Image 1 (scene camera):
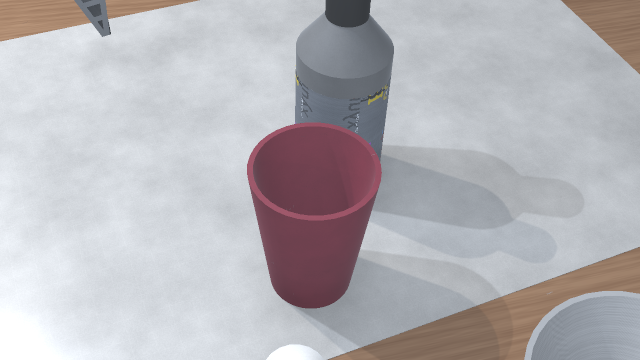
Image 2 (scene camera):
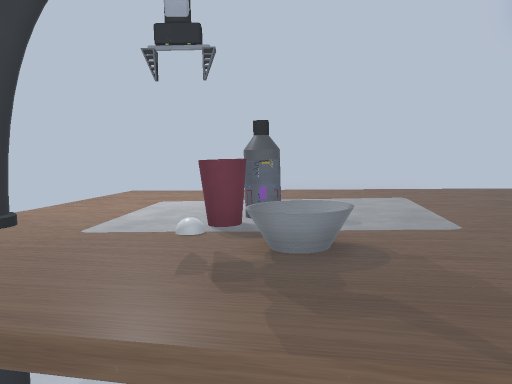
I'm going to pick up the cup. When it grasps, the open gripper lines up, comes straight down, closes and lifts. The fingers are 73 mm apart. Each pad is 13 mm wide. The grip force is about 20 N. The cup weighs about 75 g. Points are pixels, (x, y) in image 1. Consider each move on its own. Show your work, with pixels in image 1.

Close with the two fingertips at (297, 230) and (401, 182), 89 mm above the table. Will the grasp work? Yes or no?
Way in: a finger hits the cup at (302, 219).
Answer: No

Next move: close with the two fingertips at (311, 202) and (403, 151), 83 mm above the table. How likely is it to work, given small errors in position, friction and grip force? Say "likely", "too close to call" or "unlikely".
Way in: clear.
The fingers overlap it by 23 mm from their tips.
Width at the pads: 7 mm
Once gripped, the pads press on it head-on.
Weight: about 75 g
Center of mass: (312, 227), 36 mm horizontally from the middle of where it's gripped
The pads can hold that.
Answer: likely
